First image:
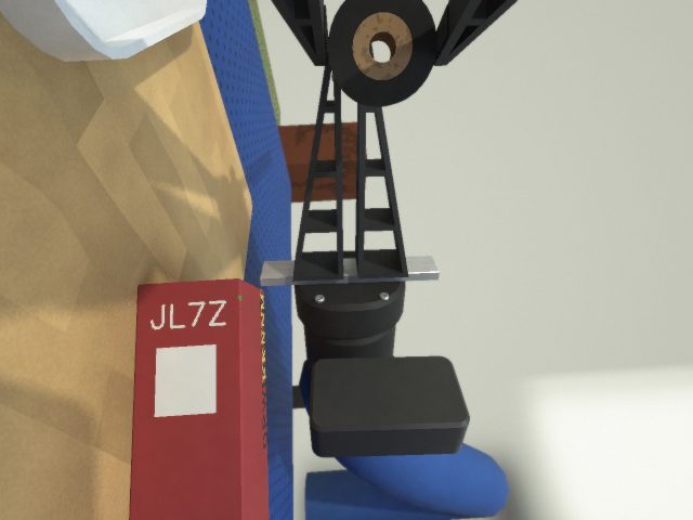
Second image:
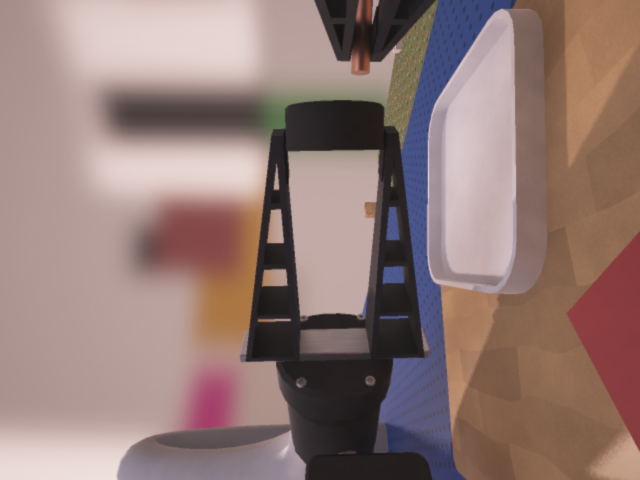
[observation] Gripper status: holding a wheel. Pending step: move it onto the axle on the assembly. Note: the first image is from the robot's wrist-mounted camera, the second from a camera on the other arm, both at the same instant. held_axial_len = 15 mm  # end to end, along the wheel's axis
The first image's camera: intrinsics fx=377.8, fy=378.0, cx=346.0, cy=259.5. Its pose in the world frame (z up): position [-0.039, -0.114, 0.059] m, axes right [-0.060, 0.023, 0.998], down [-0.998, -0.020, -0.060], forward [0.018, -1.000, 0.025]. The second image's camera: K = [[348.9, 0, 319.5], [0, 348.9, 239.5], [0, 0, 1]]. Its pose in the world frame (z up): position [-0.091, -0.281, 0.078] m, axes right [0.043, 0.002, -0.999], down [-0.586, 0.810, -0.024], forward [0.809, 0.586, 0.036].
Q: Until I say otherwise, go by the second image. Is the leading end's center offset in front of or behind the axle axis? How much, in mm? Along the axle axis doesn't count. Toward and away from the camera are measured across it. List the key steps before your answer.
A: Leading end at [334, 106], axle at [360, 73]
Gap along the axis ≈ 11.6 mm
Pushed straight on, it lands at [335, 71]
Its miss has a component of 1.8 px toward the viewer
Scale that way ≈ 0.76 px/mm
Offset = 1.8 / 0.76 = 2.4 mm
=> in front, 2.4 mm
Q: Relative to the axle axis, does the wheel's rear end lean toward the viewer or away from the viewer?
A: away
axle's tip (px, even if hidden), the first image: [351, 52]
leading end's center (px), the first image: [378, 54]
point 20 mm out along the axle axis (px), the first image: [354, 45]
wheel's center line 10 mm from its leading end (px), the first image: [381, 49]
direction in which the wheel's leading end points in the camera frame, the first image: [-0.01, -0.35, 0.94]
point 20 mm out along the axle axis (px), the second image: [357, 132]
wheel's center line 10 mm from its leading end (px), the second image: [334, 136]
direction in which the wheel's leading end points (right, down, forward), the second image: [-0.01, -0.97, -0.25]
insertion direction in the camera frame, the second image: [0.02, -0.98, -0.21]
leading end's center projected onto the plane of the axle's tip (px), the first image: [374, 58]
